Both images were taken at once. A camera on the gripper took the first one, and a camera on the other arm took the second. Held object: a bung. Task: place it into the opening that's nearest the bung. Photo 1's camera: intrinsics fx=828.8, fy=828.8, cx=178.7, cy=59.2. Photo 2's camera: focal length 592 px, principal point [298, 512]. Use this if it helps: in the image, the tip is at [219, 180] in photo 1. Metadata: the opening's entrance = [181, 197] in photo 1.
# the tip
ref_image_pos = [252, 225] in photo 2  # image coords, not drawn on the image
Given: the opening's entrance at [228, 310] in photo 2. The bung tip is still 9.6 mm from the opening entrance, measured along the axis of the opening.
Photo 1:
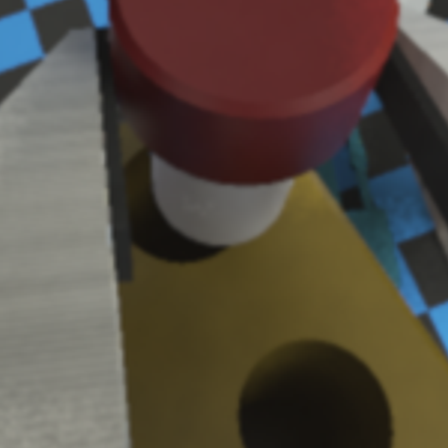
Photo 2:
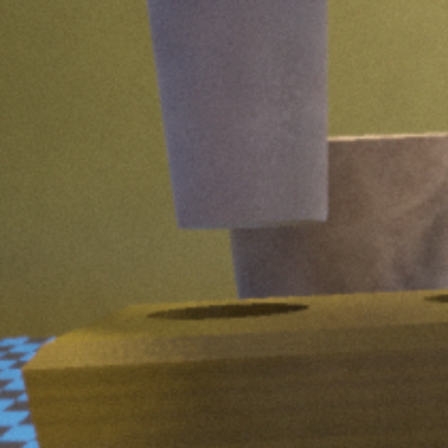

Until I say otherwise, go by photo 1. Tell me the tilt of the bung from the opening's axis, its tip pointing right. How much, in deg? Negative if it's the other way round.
0
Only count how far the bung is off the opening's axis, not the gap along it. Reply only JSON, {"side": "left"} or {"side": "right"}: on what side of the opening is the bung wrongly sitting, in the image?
{"side": "right"}
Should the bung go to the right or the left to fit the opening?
It should go to the left.
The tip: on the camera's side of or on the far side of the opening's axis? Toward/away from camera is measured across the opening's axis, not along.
Camera's side
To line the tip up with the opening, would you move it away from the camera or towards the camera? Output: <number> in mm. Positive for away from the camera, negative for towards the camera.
+0.8
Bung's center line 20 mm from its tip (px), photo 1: [232, 110]
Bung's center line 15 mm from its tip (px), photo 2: [242, 78]
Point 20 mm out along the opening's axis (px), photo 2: [212, 120]
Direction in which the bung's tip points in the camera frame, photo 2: [0.04, 0.91, 0.40]
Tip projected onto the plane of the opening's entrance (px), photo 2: [257, 306]
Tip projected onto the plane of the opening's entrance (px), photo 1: [215, 207]
